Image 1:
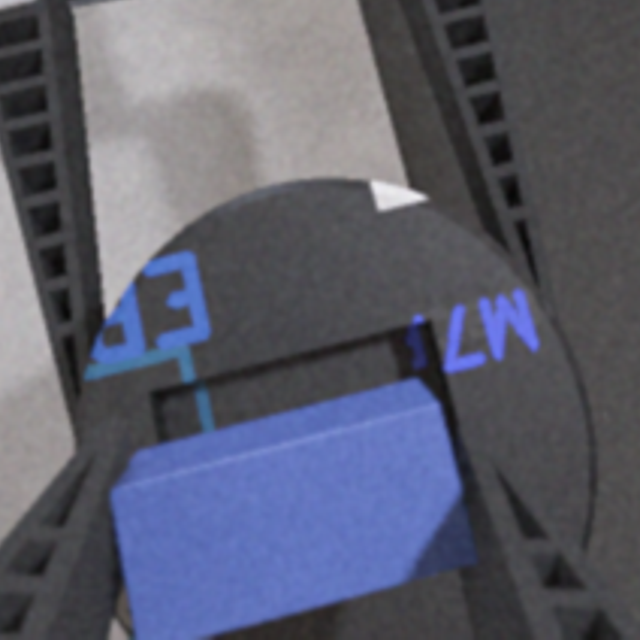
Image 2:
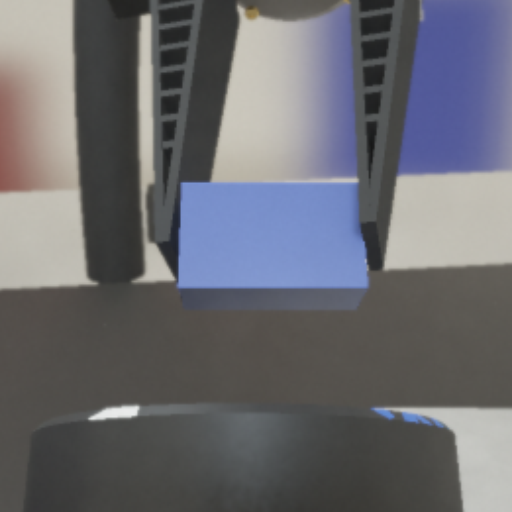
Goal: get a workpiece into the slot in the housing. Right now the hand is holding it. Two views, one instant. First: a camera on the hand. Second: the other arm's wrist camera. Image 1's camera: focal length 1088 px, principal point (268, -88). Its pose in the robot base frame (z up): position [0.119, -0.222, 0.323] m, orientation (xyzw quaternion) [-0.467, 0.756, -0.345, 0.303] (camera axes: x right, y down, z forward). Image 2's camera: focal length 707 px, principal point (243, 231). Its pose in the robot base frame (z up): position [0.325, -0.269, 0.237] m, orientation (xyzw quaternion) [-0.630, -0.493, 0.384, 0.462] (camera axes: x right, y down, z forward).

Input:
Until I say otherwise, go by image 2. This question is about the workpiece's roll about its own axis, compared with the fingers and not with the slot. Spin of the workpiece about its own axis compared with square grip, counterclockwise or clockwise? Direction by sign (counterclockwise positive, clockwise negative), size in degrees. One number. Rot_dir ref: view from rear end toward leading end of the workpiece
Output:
+15
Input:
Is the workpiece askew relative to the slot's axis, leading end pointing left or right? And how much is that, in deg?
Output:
0 degrees
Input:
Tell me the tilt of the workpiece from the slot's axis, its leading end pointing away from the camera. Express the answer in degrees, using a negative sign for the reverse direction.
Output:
0
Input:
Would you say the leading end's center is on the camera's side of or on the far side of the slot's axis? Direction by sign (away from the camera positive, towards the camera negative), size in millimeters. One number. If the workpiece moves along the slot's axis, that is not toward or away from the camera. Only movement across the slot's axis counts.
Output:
0
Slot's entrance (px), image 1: (309, 437)
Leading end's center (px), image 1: (292, 480)
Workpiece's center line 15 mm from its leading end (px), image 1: (292, 508)
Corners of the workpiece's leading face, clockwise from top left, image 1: (138, 451), (416, 378), (450, 511), (163, 588)
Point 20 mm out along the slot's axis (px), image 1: (311, 463)
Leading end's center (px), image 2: (271, 299)
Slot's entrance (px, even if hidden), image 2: (260, 430)
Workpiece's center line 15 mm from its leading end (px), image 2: (270, 232)
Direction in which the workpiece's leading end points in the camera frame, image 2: [0.00, 0.93, -0.37]
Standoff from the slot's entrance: 26 mm
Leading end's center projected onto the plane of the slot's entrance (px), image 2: (273, 430)
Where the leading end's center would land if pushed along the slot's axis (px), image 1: (293, 443)
